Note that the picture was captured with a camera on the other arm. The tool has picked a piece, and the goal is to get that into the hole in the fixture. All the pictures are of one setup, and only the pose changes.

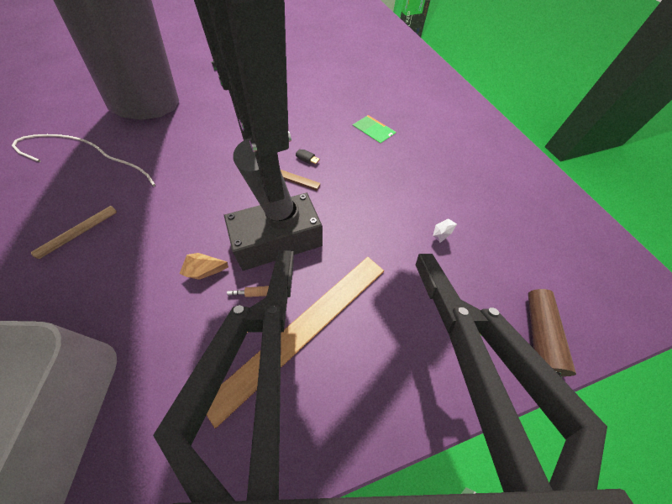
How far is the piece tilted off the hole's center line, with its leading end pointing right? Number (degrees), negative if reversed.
7.4

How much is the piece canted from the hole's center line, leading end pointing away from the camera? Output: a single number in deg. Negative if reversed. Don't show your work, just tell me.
10.8

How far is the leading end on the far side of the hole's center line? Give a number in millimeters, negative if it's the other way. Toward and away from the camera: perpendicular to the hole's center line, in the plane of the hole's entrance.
-1.7
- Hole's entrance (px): (281, 208)
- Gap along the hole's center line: 4.6 mm

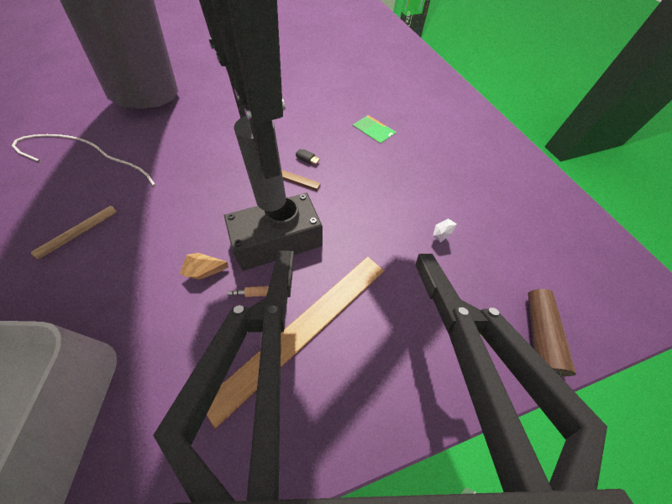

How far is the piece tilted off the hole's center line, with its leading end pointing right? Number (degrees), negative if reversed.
-0.1

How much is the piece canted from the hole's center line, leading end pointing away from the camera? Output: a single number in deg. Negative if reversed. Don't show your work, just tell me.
0.1

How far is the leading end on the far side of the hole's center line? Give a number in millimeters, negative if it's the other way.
3.0
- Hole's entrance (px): (281, 208)
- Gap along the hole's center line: 8.8 mm

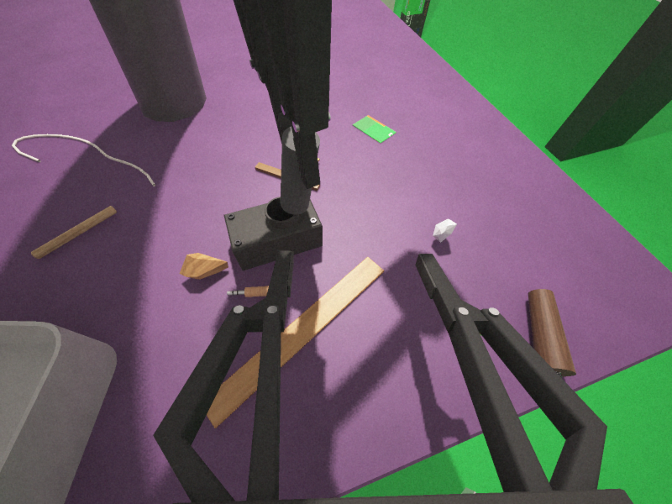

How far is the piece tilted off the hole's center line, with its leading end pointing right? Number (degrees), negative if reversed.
-7.9

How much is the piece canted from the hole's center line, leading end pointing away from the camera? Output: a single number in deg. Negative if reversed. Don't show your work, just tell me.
4.9

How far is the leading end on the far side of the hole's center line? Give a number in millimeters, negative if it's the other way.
2.5
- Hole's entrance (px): (281, 208)
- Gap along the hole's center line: 1.9 mm

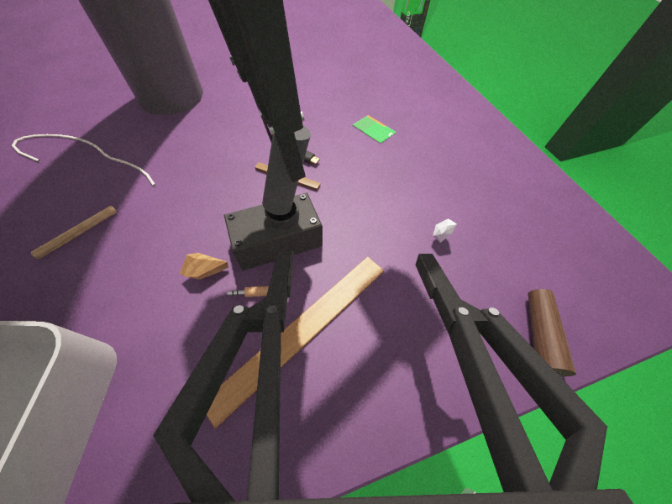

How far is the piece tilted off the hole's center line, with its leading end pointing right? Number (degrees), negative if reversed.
-17.6

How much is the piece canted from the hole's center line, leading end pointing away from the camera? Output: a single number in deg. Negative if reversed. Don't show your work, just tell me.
-4.7

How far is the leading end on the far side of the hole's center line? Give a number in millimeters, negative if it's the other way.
1.8
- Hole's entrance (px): (281, 208)
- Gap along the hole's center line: 3.6 mm

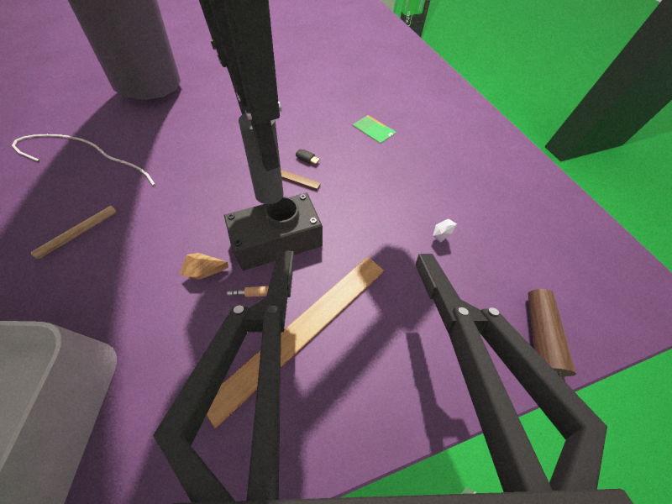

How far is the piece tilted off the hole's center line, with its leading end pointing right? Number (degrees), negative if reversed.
-2.8

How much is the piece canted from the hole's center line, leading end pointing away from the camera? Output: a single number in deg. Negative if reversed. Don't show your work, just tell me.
-4.4

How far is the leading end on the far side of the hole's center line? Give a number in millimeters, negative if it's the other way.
15.7
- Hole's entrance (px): (281, 208)
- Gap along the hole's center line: 1.2 mm

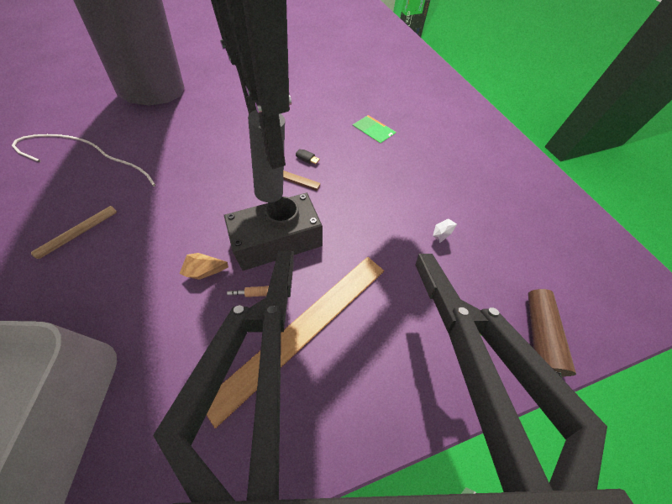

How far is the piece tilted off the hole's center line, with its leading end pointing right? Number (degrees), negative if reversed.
-8.5

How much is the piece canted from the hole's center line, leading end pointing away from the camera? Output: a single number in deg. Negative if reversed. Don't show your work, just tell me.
-1.4

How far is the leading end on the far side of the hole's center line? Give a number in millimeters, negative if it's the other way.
16.5
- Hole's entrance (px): (281, 208)
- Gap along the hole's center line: 2.8 mm

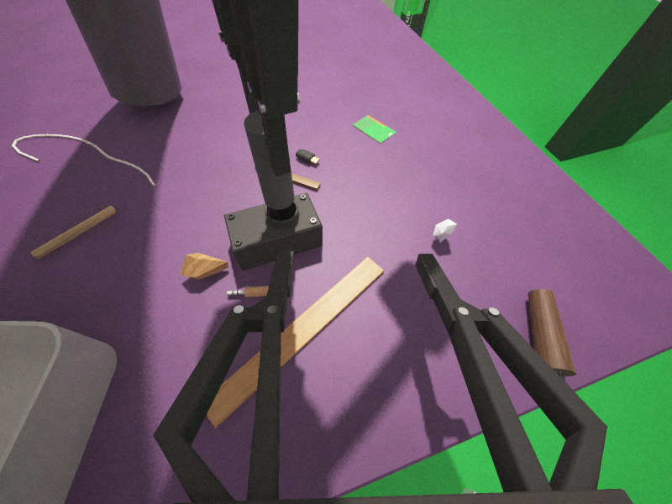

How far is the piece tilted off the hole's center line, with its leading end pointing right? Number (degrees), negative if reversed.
0.0

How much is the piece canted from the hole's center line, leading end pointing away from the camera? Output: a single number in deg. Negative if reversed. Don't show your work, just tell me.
0.0

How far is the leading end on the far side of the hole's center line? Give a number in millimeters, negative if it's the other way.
0.0
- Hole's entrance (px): (281, 208)
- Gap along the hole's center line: 12.4 mm

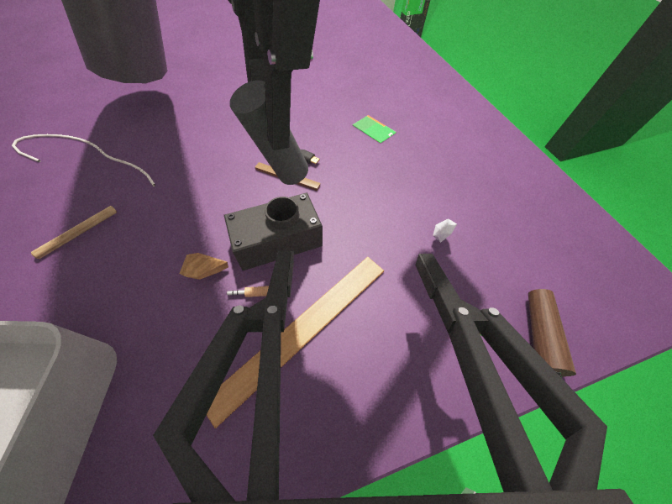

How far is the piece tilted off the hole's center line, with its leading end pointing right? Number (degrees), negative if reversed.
16.9

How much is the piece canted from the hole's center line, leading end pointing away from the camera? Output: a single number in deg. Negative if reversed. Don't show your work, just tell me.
6.2

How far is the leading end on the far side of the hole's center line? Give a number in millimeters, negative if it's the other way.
7.0
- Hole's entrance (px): (281, 208)
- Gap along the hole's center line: 29.0 mm
